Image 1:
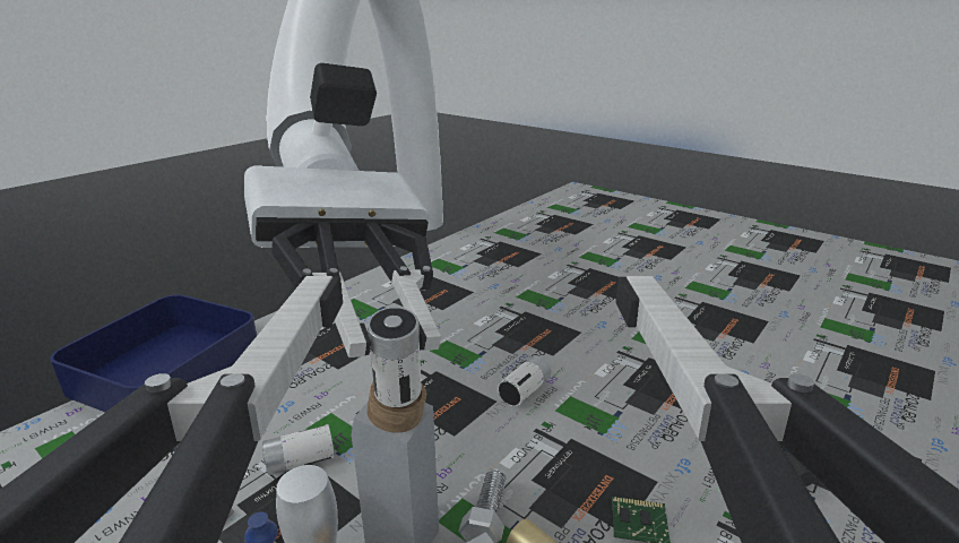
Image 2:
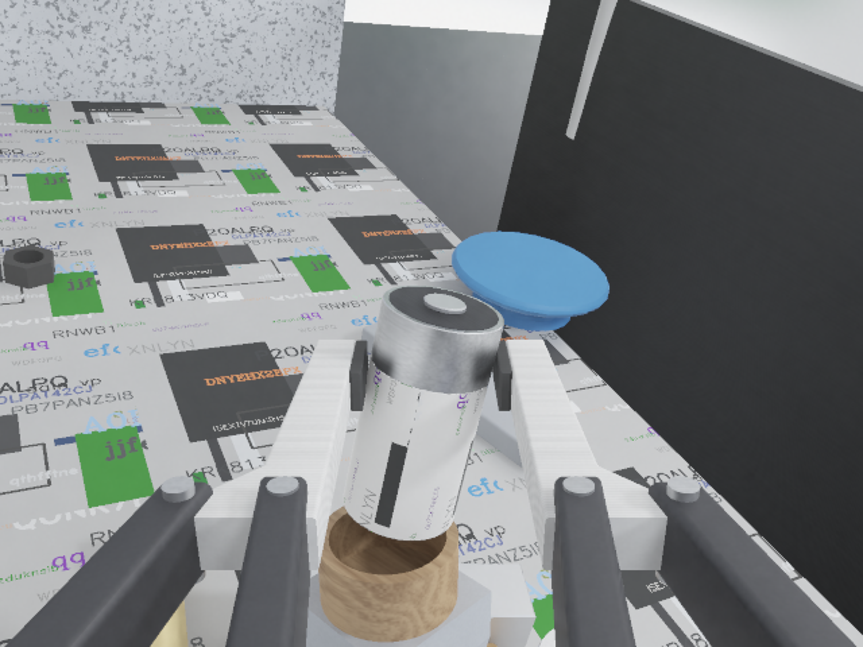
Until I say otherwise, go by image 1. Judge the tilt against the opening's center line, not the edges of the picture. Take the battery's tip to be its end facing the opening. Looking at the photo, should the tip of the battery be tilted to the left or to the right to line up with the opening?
To the left.

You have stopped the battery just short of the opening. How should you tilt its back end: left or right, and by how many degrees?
Right, 10.3°

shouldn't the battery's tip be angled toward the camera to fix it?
yes

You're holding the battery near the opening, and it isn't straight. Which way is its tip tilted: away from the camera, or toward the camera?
away

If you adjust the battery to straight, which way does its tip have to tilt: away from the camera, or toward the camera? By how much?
Toward the camera, 6.0 degrees

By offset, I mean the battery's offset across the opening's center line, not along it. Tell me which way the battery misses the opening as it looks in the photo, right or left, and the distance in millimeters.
Left, 0.6 millimeters

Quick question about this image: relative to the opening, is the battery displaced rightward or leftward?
It's displaced leftward.

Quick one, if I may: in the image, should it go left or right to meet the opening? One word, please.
right

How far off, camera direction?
4.4 mm too close to the camera.

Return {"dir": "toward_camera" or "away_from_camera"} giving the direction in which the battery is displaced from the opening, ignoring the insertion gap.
{"dir": "toward_camera"}
